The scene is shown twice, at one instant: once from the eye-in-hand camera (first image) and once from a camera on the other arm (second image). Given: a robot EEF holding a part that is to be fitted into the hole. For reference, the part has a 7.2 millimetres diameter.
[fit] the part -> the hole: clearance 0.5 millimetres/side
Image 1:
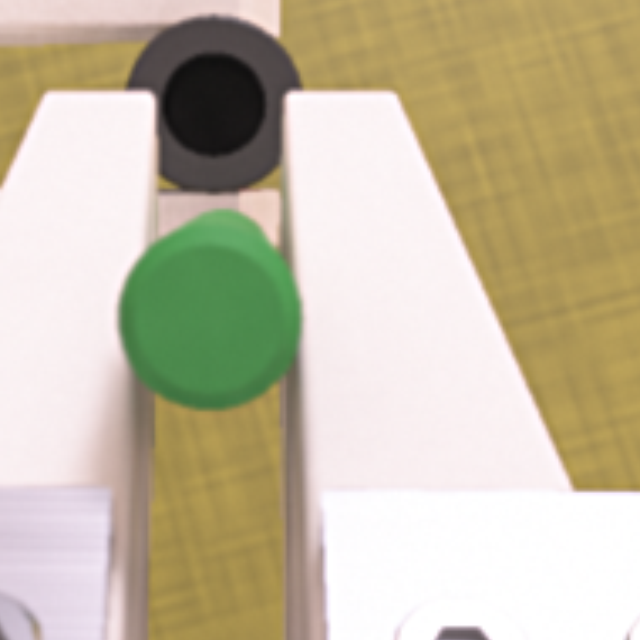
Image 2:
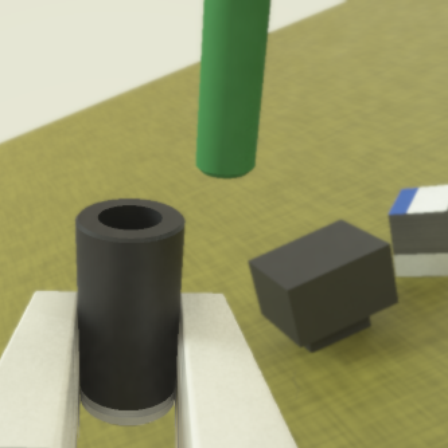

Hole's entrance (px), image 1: [213, 104]
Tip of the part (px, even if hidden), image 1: [223, 257]
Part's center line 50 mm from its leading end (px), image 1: [214, 296]
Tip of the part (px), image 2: [224, 170]
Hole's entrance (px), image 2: [130, 217]
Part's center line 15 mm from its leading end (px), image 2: [234, 37]
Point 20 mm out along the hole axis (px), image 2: [132, 45]
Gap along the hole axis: 5.8 mm
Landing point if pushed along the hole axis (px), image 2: [220, 216]
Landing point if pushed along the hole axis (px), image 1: [222, 253]
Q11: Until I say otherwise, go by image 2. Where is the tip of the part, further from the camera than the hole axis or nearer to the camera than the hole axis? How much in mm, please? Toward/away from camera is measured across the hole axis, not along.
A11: Further, 1.5 mm
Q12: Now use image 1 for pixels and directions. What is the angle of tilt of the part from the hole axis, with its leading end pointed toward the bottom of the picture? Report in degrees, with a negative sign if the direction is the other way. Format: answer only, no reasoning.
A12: 1.0
